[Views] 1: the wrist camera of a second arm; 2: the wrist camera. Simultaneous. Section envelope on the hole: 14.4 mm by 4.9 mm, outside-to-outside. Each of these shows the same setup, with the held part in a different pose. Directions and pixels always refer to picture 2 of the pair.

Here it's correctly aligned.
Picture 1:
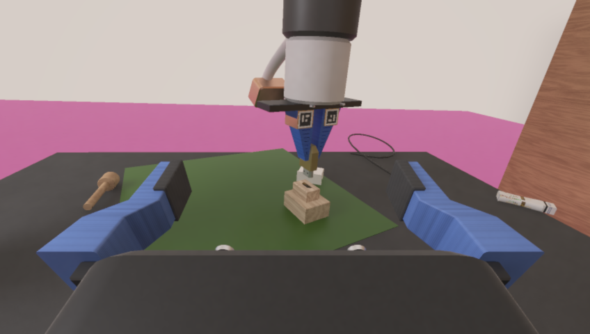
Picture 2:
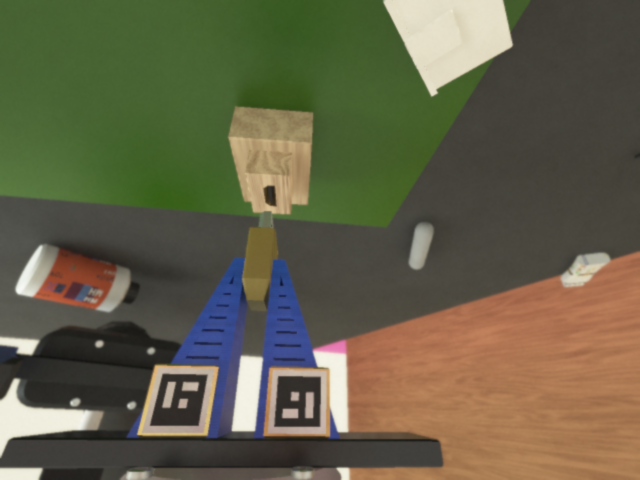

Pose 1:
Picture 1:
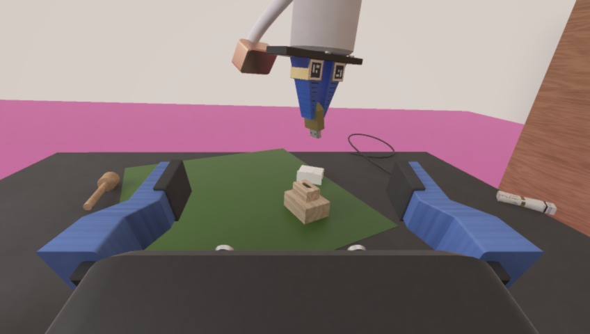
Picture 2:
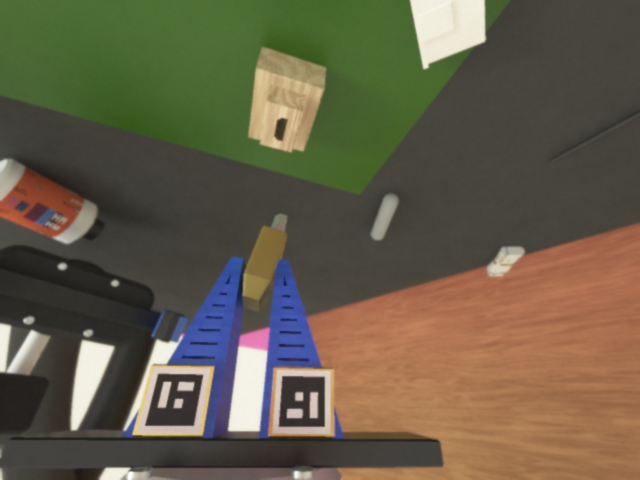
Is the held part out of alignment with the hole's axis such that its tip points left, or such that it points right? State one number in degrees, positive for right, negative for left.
+10
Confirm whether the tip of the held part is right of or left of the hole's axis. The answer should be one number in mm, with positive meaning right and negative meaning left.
+6
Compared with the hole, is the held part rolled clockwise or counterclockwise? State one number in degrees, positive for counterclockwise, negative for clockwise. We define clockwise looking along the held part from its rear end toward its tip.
+5
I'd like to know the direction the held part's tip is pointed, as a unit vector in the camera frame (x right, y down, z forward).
[0.21, -0.82, 0.53]

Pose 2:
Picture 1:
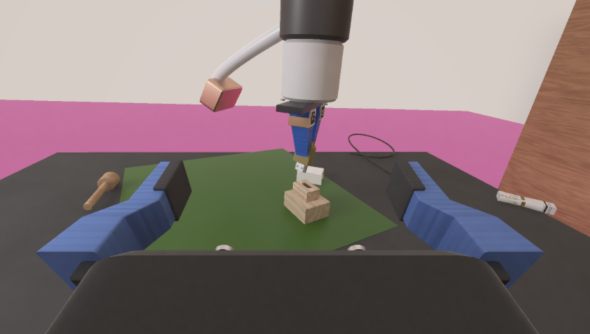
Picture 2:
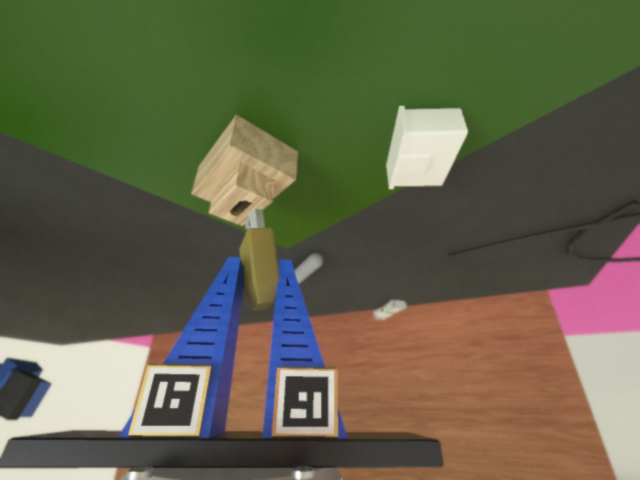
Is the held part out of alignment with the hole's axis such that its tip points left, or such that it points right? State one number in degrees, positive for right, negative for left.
-13
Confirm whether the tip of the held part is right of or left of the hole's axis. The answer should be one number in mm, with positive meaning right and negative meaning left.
+6
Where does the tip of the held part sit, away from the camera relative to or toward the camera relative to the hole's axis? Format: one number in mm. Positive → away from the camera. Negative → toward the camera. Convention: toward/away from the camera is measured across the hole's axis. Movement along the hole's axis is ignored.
-13
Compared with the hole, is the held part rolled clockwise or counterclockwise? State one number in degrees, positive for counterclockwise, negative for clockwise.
+19
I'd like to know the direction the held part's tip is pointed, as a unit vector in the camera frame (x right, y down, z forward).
[-0.18, -0.92, 0.34]

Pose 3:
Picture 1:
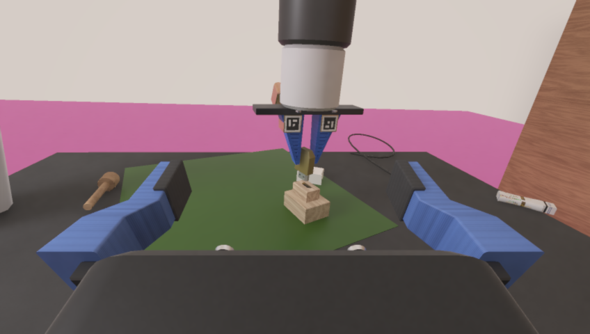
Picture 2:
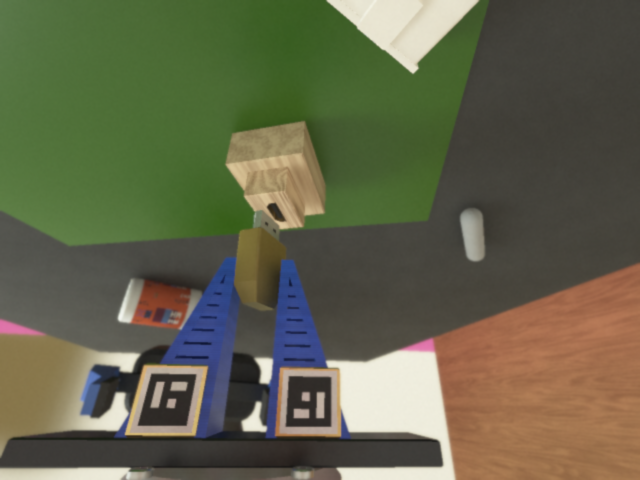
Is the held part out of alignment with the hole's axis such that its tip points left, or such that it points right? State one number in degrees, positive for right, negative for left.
-2
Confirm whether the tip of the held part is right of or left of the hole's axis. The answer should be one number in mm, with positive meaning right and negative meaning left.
-4
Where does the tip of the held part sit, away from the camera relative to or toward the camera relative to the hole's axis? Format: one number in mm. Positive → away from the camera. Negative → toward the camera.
-4
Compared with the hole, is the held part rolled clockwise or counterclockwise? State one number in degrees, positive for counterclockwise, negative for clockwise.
+8
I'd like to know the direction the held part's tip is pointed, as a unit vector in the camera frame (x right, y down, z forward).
[0.00, -0.90, 0.43]

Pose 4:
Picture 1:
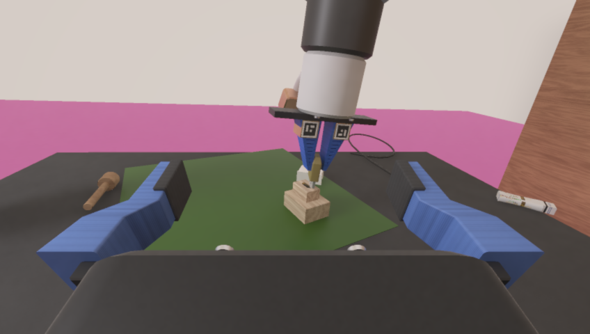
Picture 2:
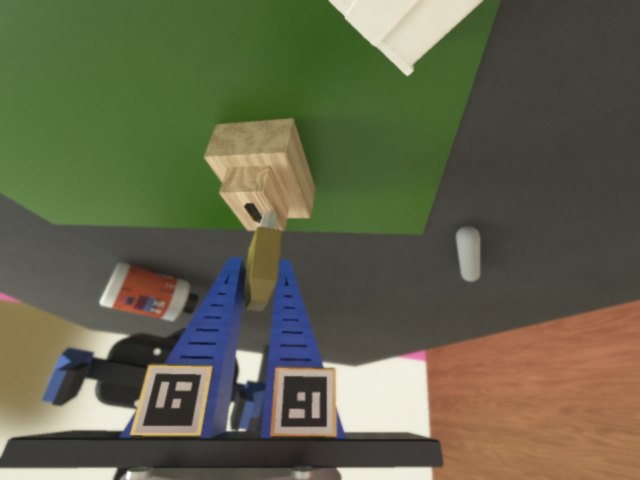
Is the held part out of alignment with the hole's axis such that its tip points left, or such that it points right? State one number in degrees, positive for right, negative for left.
-5
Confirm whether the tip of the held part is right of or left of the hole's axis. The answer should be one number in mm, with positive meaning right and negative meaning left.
+5
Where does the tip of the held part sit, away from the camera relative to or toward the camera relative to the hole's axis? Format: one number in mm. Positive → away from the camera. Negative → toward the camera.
+2
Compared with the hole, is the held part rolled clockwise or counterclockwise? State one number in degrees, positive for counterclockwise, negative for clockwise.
-31
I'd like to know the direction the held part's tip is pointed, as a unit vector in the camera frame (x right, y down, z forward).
[0.01, -0.88, 0.48]

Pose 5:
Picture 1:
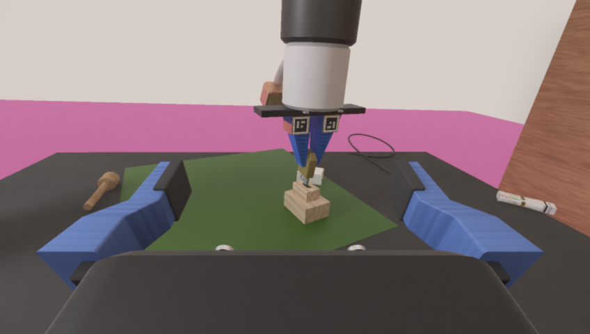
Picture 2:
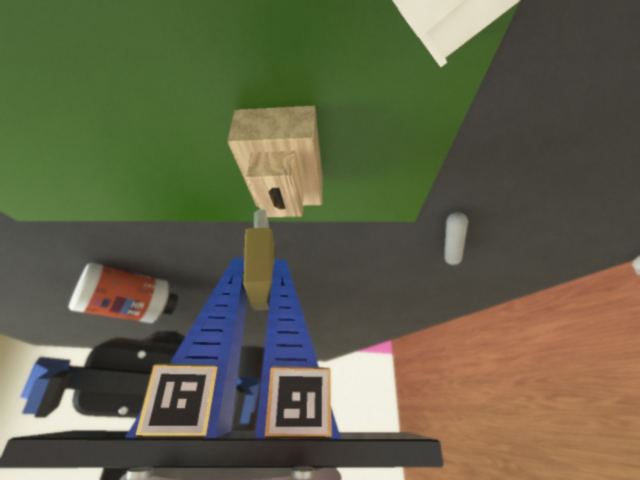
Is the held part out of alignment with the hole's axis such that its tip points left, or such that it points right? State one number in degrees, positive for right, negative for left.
-6
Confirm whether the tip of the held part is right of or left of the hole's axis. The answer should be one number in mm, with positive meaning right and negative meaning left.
-5
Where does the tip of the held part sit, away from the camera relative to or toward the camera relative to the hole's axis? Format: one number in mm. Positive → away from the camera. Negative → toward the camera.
+4
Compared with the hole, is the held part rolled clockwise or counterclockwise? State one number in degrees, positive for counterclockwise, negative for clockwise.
-9
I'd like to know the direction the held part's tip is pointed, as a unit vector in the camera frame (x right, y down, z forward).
[-0.07, -0.91, 0.40]
